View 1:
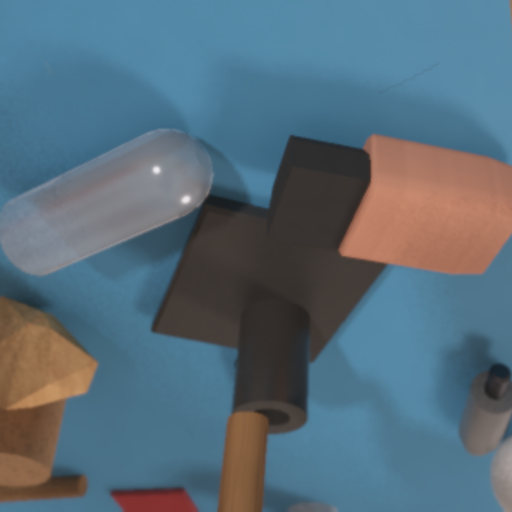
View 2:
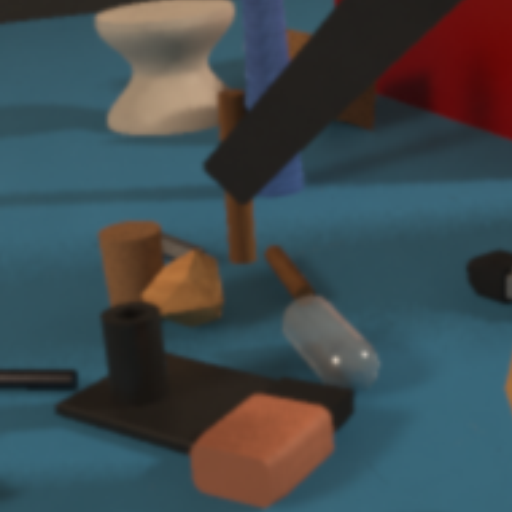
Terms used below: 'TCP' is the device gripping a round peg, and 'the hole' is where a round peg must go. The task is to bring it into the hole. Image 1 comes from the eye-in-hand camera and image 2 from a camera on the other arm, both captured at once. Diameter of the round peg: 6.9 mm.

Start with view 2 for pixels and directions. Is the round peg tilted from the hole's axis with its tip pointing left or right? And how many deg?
1° left
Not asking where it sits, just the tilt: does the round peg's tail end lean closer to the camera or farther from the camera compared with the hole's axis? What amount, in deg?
0°
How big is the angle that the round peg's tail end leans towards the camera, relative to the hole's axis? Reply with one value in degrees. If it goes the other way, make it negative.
0
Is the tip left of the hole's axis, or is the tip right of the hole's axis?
Right
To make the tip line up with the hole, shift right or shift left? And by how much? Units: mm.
31 mm left
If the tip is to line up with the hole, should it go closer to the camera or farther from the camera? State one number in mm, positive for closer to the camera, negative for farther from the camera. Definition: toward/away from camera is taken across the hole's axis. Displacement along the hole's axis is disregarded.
-11
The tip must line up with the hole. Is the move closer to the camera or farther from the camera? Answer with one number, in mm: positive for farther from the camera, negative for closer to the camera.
+11
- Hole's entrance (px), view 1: [269, 418]
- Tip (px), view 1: [248, 421]
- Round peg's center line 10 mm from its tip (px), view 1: [242, 481]
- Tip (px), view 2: [243, 259]
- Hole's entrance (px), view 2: [130, 312]
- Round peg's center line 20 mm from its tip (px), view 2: [237, 184]
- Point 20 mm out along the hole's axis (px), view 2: [121, 242]
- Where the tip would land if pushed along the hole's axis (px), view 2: [248, 315]
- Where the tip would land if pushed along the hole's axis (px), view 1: [254, 338]
